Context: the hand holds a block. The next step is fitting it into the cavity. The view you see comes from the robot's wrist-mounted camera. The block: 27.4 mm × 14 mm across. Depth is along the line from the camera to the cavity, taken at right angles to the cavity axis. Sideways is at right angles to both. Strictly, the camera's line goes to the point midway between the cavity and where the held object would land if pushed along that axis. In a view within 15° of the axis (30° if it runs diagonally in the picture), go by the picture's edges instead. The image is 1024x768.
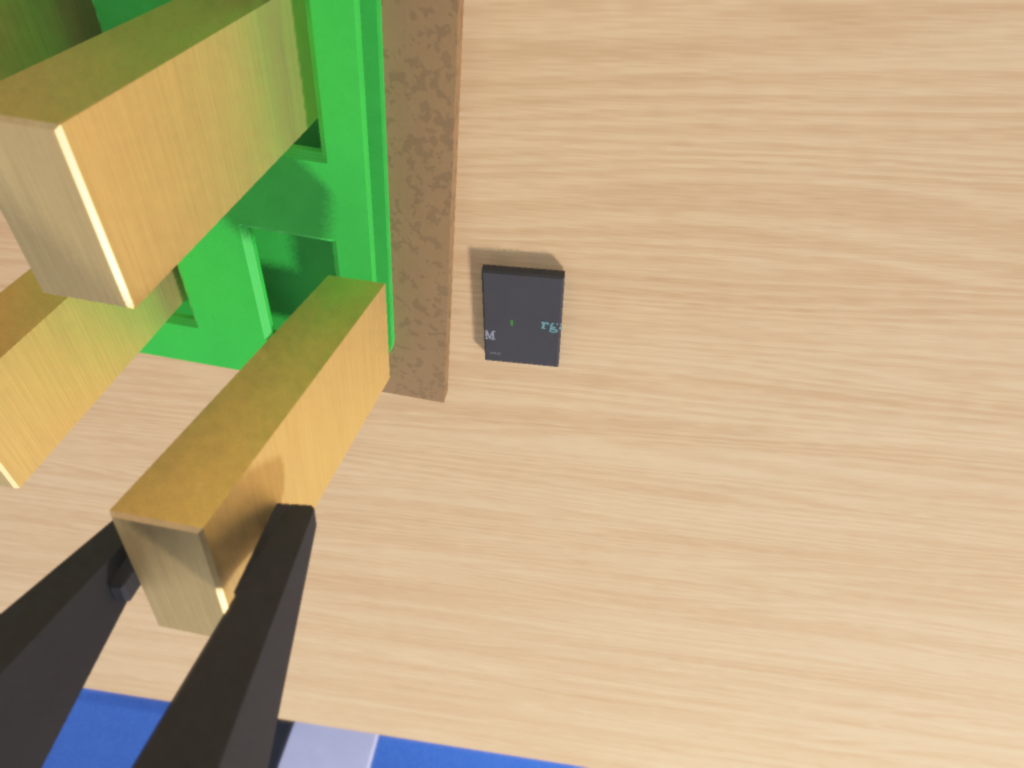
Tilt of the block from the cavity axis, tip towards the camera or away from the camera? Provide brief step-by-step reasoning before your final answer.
Tip at x=361, y=327
50 mm back along its center line: x=265, y=460
If it were straight, that would be at x=279, y=487
The difference has a component of 15.5 px towards the camera
At about 2.88 px/mm, that's 15.5 / 2.88 = 5.4 mm
Its back end leans asin(5.4 / 50) = 6° that way, so its tip points away from the camera
=> Away

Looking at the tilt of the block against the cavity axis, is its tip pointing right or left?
Right

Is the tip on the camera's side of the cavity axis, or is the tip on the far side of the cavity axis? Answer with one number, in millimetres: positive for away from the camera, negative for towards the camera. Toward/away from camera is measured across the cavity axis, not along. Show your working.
Tip at x=361, y=327, cavity at x=297, y=294
Gap along the axis ≈ 12.7 mm
Pushed straight in, it lands at x=376, y=297
Its miss has a component of 36.6 px towards the camera
Scale that way ≈ 2.74 px/mm
Offset = 36.6 / 2.74 = 13.4 mm
=> -13.4

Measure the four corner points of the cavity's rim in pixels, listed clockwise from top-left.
x=246, y=230, x=329, y=244, x=342, y=349, x=269, y=336

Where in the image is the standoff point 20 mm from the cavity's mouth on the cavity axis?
x=266, y=341

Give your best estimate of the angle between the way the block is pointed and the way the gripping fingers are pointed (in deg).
9°

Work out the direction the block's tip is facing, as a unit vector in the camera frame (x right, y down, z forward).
[0.17, -0.57, 0.80]

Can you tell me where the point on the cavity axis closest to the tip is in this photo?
x=278, y=323
